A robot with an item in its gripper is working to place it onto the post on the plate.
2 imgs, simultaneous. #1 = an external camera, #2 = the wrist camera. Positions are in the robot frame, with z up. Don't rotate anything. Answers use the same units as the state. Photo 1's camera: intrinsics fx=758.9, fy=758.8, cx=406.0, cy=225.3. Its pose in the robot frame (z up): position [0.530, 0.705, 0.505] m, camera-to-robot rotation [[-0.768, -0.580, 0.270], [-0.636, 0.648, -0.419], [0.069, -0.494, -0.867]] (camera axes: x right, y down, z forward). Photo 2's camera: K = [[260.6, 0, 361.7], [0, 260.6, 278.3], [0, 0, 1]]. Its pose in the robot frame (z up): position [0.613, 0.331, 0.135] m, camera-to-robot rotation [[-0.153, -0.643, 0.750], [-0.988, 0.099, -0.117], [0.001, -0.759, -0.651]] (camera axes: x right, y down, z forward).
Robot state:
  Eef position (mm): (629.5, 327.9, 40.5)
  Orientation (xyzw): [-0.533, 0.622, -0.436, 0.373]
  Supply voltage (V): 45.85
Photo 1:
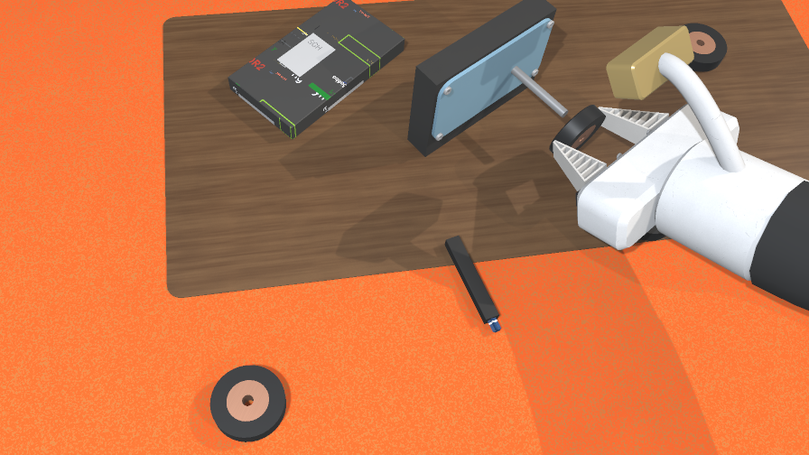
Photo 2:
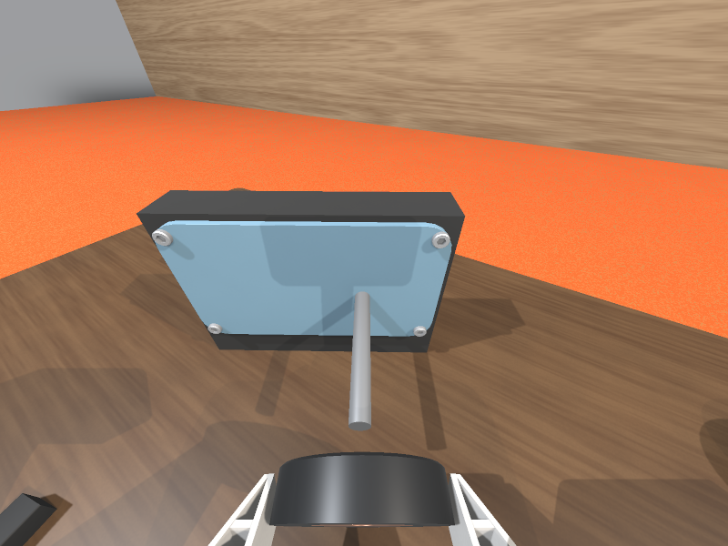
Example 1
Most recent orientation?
[-0.533, 0.622, -0.436, 0.373]
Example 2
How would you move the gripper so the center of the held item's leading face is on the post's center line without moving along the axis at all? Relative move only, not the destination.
(0.1, 0.9, 8.4)
